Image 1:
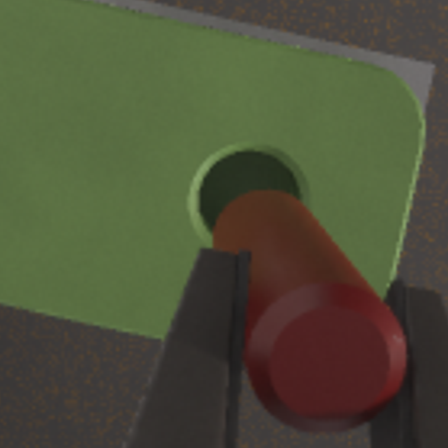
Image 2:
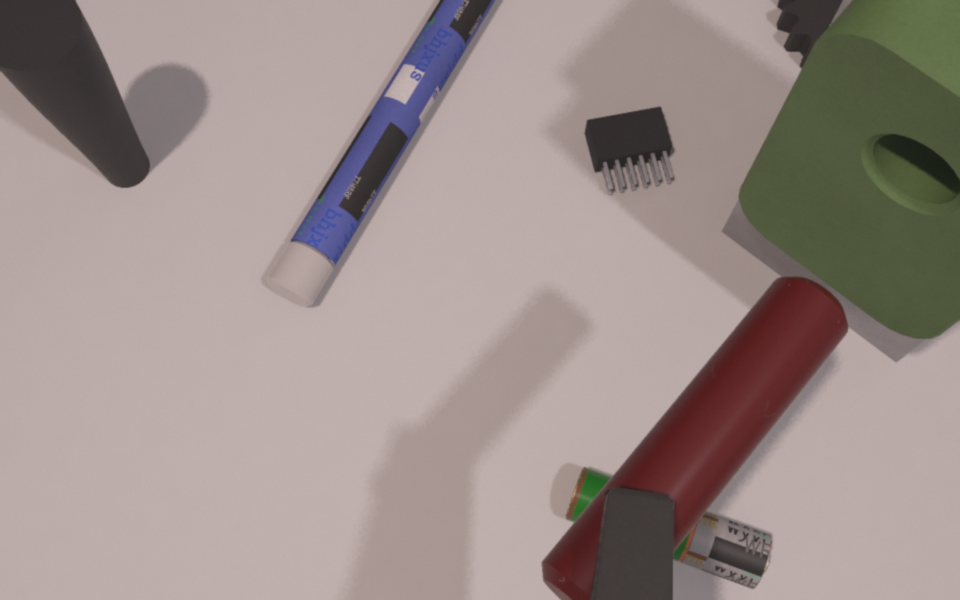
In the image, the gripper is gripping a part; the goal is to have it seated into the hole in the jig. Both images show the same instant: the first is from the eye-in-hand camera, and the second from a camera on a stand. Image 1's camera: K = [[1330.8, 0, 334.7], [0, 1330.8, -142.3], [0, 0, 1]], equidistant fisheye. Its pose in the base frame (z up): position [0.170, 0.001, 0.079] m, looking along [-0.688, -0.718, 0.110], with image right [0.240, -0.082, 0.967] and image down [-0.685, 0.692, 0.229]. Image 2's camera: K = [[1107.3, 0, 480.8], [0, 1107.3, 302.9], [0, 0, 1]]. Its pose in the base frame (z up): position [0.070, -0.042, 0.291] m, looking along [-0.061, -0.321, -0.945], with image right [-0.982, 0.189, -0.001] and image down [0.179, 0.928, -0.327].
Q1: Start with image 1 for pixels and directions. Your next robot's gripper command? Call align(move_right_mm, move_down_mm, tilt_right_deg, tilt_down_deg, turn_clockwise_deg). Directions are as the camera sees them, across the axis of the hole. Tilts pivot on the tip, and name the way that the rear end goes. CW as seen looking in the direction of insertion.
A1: align(0.2, -0.8, 0, 0, 0)
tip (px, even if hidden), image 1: (264, 239)
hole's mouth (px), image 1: (250, 202)
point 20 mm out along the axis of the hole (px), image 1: (259, 221)
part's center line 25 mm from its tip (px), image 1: (282, 273)
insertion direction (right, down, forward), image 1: [-0.14, 0.11, 0.98]
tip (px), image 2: (816, 299)
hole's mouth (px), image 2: (910, 175)
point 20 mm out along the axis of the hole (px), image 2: (849, 250)
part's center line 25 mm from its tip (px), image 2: (733, 401)
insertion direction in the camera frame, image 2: [0.65, -0.72, 0.25]
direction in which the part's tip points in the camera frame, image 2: [0.65, -0.71, 0.25]
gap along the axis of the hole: 0.0319 m
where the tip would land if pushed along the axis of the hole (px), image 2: (914, 178)
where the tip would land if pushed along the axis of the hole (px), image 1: (248, 207)

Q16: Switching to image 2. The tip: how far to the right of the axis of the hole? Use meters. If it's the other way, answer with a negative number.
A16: 0.0009

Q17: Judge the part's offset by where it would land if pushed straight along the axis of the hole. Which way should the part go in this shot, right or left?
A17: It should go left.
